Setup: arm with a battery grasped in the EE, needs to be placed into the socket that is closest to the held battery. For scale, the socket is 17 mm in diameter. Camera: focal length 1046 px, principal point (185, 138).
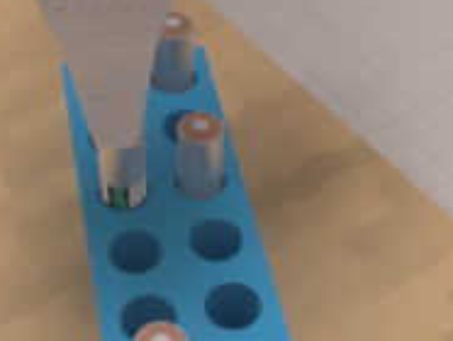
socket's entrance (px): (123, 191)
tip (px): (123, 190)
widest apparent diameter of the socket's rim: 52 px
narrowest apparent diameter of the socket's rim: 39 px
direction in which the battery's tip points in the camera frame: [-0.02, 0.59, 0.81]
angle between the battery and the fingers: 9°
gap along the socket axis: 0.0046 m
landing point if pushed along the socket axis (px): (124, 199)
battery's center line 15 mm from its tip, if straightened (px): (121, 158)
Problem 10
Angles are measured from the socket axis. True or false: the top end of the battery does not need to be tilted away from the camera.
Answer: False
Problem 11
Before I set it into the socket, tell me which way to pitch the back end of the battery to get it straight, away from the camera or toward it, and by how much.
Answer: Away from the camera by 8°
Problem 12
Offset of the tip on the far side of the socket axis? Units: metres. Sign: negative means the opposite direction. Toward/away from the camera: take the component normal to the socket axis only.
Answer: -0.0038
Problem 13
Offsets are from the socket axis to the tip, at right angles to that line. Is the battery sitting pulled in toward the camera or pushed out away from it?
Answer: Pulled in toward the camera, 3.8 mm.
